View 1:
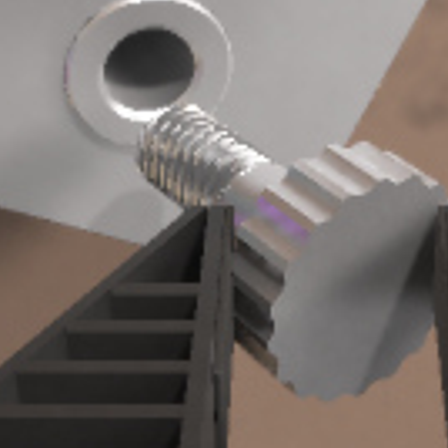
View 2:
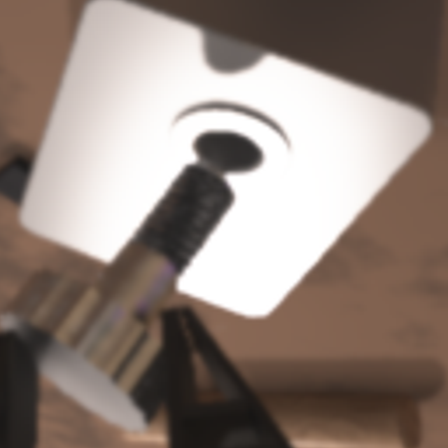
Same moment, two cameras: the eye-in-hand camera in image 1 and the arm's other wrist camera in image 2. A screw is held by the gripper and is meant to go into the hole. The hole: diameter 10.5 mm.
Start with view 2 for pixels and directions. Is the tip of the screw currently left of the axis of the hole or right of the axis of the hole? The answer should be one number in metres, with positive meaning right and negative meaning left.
-0.0014
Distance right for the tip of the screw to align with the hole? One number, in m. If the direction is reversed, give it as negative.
0.0014
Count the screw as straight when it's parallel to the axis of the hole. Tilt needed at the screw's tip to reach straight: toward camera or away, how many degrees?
Away, 7°
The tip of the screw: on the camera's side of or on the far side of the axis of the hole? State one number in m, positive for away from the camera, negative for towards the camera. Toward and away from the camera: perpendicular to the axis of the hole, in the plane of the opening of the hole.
-0.0037
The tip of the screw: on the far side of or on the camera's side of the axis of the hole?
camera's side
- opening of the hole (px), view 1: (150, 73)
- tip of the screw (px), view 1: (171, 143)
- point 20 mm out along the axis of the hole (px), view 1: (192, 165)
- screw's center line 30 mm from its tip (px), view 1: (342, 270)
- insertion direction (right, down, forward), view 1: [-0.29, -0.52, 0.80]
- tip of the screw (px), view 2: (210, 182)
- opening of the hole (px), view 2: (228, 152)
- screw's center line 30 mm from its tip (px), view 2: (90, 347)
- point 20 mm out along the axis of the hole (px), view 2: (200, 262)
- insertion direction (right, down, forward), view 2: [0.30, -0.75, 0.60]
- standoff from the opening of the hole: 0.0088 m
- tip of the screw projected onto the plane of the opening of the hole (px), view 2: (222, 135)
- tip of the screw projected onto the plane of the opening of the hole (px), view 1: (154, 104)
